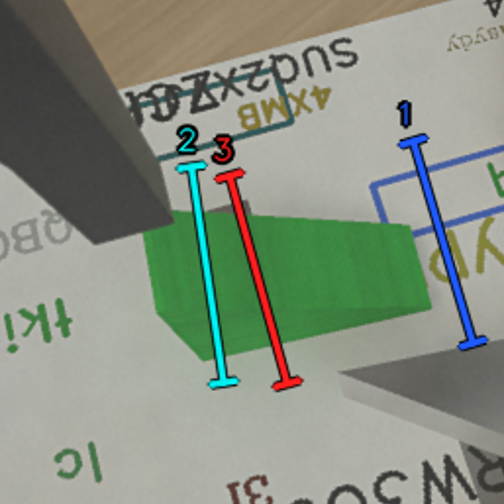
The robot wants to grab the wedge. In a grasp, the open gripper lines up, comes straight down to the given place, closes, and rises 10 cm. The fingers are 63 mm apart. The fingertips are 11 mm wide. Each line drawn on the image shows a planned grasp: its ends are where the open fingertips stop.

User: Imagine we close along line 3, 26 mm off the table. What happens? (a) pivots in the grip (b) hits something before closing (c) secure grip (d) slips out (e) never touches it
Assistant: c
